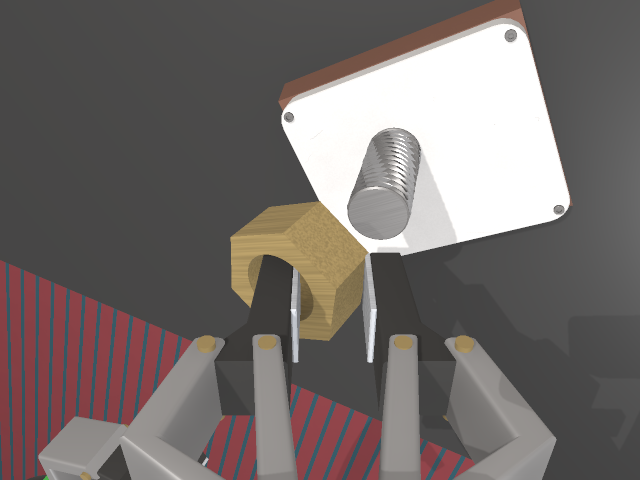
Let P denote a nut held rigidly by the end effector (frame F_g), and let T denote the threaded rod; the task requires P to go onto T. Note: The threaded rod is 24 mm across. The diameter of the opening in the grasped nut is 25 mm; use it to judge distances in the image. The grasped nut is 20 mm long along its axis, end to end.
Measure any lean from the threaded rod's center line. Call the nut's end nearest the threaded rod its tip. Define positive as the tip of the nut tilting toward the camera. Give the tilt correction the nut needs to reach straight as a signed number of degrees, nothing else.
-6
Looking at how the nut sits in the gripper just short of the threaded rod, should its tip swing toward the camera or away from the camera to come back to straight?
Its tip should swing 6° away from the camera.
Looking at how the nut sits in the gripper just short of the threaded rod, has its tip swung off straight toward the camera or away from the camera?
Its tip has swung 6° toward the camera.
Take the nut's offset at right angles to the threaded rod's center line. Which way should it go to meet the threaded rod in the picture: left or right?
Right
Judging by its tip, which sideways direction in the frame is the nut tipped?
Right
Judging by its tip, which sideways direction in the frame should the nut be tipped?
Left
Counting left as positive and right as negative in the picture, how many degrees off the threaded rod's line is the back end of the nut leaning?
19°
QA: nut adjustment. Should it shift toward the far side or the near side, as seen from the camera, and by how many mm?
Near side, 4.4 mm
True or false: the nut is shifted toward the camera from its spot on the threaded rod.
False
